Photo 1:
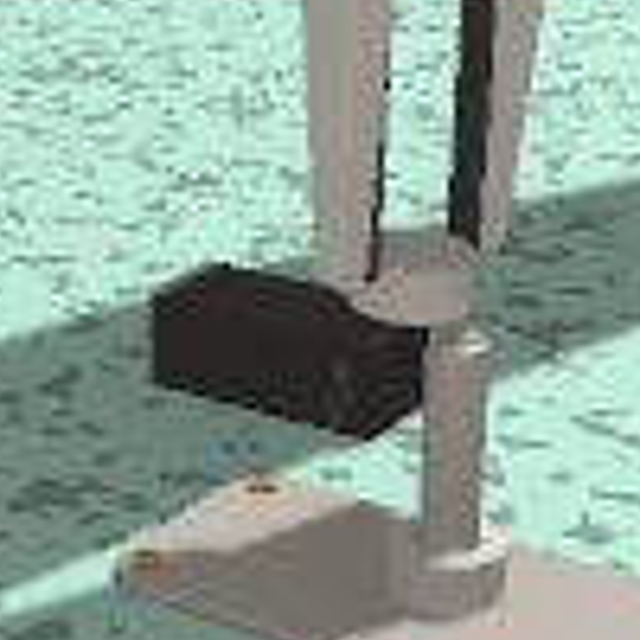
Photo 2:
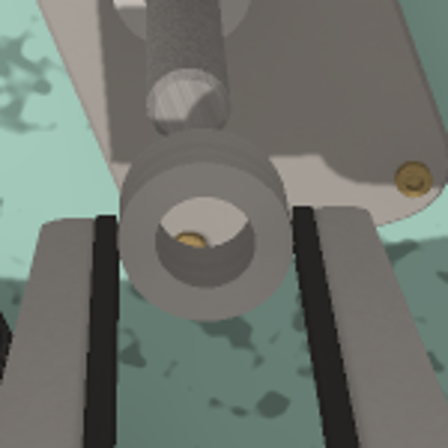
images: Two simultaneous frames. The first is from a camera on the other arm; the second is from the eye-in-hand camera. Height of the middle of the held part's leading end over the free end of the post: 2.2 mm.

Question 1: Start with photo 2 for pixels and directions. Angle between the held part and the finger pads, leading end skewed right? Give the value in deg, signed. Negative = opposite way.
0

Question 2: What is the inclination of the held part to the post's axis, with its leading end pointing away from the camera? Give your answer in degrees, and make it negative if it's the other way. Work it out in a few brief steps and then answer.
Leading end at (202, 203)
10 mm back along its center line: (206, 261)
If it were straight, that would be at (207, 268)
The difference has a component of 6.2 px towards the camera
At about 10.14 px/mm, that's 6.2 / 10.14 = 0.6 mm
Its tail end leans asin(0.6 / 10) = 3° that way, so its leading end points away from the camera
So: 3

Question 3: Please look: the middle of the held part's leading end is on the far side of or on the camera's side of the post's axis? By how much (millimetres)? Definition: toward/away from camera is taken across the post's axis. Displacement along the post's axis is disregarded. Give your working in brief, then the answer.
Photo 2: leading end at (202, 203), post at (189, 110)
Photo 1: leading end at (408, 301), post at (460, 336)
Let g be the gap along the axis, d the offset away from photo 2's camera, and s the offset to the right in photo 2
s ≈ 0.7 mm
In photo 2 it looks 8.4 mm out along the axis: 0.48 g + 0.88 d = 8.4
In photo 1 it looks 3.9 mm out along the axis: 0.93 g + 0.25 d - 0.26 s = 3.9
Solving: g = 2.1 mm, d = 8.4 mm
So: 8.4 mm to the far side
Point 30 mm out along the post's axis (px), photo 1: (474, 96)
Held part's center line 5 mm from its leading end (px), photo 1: (412, 263)
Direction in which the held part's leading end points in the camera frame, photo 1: [-0.12, 0.91, 0.39]
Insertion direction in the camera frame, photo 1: [-0.07, 0.93, 0.36]
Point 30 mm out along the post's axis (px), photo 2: (201, 312)
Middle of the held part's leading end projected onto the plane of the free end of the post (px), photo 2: (201, 190)
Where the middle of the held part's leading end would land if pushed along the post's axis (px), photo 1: (407, 318)
